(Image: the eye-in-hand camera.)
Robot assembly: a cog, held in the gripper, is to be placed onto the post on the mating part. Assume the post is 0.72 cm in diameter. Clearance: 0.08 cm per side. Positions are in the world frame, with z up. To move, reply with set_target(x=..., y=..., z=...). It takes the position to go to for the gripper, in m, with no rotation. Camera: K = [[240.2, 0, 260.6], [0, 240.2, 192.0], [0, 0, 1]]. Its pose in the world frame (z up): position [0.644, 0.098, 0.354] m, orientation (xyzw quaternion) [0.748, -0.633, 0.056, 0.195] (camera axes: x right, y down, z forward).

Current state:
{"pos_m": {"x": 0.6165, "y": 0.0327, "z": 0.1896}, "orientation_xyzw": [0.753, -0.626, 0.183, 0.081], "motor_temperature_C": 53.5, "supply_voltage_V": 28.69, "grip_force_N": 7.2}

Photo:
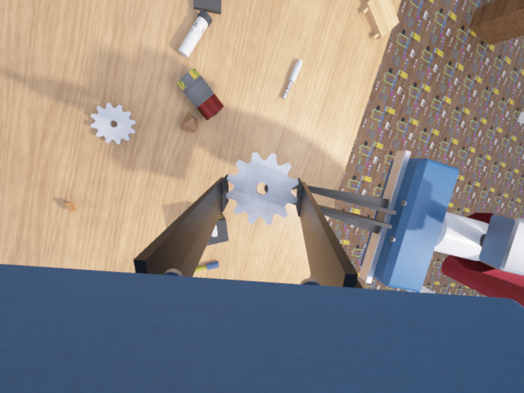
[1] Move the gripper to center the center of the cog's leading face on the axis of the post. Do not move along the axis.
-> set_target(x=0.6171, y=0.0286, z=0.1913)
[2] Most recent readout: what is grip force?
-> 7.2 N
